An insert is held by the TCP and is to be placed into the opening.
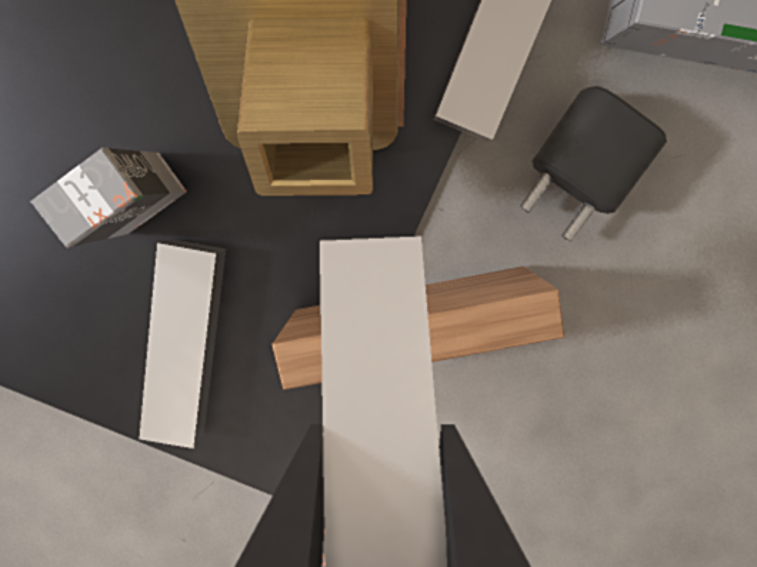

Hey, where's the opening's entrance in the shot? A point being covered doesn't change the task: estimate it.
(308, 165)
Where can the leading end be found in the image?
(371, 255)
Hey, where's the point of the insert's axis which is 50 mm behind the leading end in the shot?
(382, 484)
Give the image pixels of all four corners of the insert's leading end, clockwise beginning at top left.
(319, 241), (421, 236), (417, 269), (325, 273)
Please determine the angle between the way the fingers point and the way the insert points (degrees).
26°
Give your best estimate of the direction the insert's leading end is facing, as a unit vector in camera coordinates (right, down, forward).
[-0.05, -0.93, 0.36]
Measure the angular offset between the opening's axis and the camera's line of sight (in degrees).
53°
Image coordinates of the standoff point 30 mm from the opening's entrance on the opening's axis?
(304, 261)
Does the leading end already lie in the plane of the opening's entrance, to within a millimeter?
no
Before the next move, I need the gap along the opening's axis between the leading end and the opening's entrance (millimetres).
39.1 mm
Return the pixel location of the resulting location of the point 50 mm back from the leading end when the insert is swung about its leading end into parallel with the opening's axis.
(370, 483)
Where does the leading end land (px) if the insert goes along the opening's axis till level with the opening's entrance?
(371, 117)
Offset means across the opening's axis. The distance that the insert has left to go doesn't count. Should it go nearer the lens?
No
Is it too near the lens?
Yes
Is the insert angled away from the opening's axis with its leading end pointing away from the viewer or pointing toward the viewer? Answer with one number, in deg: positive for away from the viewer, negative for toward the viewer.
-1
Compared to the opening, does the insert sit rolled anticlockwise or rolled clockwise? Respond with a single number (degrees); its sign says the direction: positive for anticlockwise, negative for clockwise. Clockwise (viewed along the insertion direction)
-1
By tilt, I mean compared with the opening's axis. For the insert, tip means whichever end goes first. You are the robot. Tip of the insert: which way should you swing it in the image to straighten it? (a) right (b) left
a
